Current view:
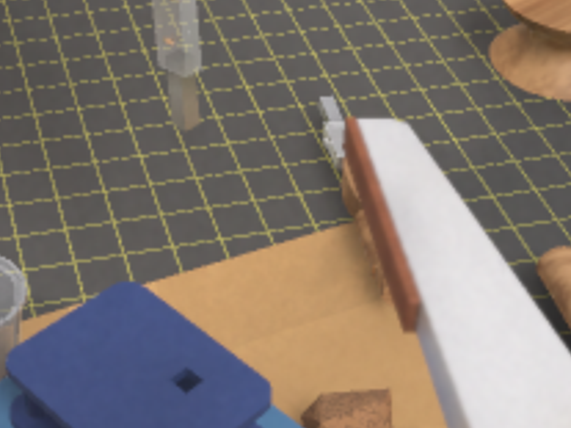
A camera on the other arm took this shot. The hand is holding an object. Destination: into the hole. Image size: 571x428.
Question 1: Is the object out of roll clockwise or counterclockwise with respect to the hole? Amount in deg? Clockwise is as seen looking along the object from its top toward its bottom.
Can't tell exactly from this view: probably between 27° clockwise and 11° counterclockwise. A closer look or another angle would help.

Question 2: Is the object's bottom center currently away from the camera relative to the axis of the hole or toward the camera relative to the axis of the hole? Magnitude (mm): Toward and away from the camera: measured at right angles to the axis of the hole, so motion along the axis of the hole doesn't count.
away, 54.2 mm

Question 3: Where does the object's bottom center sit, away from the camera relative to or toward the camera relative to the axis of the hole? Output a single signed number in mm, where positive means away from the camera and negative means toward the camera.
54.2

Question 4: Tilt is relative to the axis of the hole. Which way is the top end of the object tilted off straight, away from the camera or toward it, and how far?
Away from the camera, 7 degrees

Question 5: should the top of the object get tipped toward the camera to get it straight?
yes

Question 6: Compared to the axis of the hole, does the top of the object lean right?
no

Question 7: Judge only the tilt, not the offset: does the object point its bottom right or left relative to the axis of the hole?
right

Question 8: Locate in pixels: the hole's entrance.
[186, 380]

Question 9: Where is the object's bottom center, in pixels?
[186, 124]

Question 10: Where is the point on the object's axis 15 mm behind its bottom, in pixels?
[180, 63]

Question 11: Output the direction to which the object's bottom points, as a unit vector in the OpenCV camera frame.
[0.08, 0.89, 0.45]

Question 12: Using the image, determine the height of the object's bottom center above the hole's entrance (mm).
20.2 mm

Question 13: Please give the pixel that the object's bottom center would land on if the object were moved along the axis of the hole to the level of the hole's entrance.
[184, 196]
